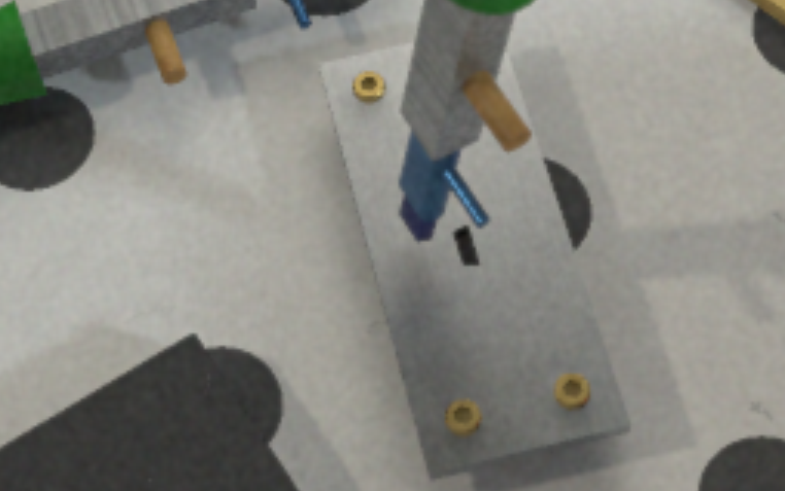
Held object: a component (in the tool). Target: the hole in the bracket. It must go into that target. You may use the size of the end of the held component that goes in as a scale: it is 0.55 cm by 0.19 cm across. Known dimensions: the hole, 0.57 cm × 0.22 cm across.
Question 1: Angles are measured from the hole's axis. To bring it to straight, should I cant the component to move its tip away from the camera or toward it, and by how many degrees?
Tip away from the camera, 2°
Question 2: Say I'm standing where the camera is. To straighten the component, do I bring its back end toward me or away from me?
Toward
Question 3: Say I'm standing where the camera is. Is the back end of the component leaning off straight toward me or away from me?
Away
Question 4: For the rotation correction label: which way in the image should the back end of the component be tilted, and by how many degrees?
Left, 9°
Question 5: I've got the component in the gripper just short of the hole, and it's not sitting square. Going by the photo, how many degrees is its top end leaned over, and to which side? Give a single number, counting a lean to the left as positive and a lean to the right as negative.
-9°
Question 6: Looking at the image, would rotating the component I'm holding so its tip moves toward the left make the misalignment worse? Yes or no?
Yes
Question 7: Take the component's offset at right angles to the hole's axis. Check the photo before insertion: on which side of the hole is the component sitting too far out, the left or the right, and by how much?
The left, 6.2 mm
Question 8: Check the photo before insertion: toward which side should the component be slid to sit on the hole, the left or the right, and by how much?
The right, 6.2 mm
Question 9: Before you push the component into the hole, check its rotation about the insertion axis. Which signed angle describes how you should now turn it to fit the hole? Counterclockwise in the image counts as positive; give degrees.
-17°
